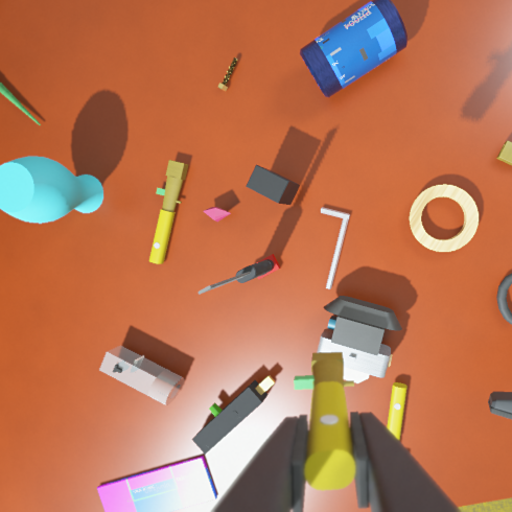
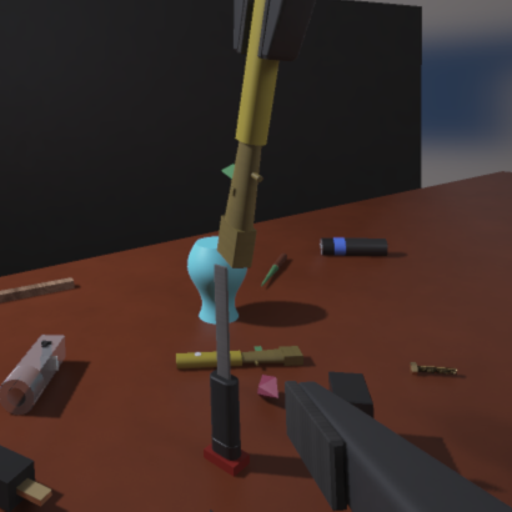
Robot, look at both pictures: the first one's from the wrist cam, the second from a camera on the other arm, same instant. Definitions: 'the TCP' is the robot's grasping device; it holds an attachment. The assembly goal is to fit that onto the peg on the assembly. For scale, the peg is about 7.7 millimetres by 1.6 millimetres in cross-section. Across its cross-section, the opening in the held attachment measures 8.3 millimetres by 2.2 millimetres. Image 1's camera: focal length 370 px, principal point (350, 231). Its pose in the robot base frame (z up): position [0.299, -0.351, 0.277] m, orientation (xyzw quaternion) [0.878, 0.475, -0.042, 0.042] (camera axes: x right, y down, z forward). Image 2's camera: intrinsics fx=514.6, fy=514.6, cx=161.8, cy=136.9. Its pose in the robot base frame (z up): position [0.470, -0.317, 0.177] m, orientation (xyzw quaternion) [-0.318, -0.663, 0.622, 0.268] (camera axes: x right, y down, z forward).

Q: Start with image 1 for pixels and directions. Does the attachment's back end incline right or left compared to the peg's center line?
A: right
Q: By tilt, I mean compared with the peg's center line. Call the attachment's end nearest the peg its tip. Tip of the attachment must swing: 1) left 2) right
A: 2
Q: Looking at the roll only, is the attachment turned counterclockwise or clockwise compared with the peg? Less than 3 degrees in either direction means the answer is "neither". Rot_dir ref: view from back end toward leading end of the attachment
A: clockwise
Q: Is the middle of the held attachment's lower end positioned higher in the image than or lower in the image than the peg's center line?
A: lower
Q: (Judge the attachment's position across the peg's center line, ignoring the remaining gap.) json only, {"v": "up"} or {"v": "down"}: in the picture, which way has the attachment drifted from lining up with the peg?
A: {"v": "down"}
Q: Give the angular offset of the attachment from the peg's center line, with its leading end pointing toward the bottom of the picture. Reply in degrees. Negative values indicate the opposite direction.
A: 6
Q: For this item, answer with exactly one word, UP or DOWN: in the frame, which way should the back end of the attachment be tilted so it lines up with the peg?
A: DOWN
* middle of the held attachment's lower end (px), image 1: (327, 359)
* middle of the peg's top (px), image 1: (204, 289)
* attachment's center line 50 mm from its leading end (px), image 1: (328, 408)
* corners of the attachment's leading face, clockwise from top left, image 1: (312, 352), (342, 351), (342, 367), (312, 368)
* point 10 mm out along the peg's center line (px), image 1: (194, 293)
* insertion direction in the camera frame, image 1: [0.11, -0.03, 0.99]
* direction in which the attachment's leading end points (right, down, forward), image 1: [-0.07, 0.06, 1.00]
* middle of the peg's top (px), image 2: (220, 266)
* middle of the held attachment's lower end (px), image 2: (233, 259)
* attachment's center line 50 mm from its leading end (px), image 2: (255, 105)
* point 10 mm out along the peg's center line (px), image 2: (220, 245)
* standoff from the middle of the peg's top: 27.3 mm
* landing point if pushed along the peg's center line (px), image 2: (235, 341)
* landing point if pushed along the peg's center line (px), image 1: (337, 339)
